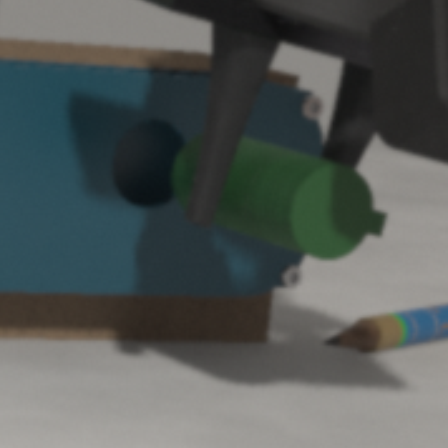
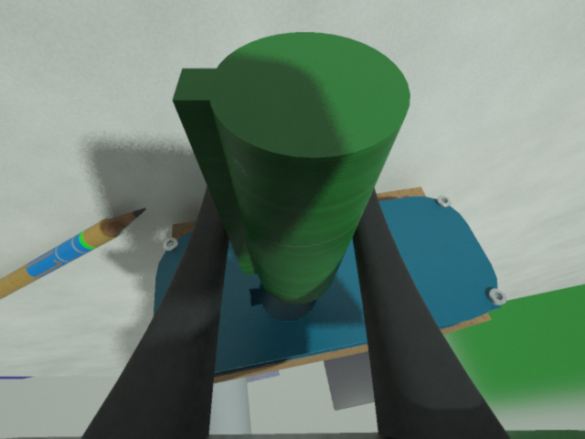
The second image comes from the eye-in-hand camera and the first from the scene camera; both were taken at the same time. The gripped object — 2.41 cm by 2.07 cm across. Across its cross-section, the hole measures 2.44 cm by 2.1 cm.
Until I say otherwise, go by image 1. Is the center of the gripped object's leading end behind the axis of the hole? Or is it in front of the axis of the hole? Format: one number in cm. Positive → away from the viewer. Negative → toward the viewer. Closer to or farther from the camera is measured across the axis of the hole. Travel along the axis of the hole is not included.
-0.21

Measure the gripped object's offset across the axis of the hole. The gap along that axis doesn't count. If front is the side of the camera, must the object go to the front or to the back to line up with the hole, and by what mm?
To the back, 2.1 mm.

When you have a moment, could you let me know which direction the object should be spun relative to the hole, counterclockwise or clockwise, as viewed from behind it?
Counterclockwise

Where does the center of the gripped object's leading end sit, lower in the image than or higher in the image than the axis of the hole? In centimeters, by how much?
0.18 cm higher

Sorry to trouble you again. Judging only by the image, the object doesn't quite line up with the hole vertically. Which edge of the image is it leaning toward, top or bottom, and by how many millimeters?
Top, 1.8 mm
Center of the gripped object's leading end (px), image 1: (212, 175)
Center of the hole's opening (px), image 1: (152, 164)
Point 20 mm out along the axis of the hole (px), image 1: (194, 177)
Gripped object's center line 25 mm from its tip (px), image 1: (269, 192)
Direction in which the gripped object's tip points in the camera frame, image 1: [-0.45, -0.18, 0.87]
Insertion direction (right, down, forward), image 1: [-0.45, -0.18, 0.87]
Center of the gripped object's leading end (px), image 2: (296, 264)
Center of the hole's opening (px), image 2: (288, 290)
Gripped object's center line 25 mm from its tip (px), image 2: (299, 214)
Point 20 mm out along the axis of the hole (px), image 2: (288, 271)
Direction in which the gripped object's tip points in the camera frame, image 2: [-0.01, 0.50, 0.87]
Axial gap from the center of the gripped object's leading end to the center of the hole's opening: 3.07 cm
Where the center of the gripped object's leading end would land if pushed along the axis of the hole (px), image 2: (294, 295)
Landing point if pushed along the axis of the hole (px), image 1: (146, 154)

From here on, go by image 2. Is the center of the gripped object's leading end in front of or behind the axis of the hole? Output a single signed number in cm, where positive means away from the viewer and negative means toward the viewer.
-0.18

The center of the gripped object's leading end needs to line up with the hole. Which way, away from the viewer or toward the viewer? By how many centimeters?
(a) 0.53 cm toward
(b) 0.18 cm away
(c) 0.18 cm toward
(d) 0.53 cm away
b
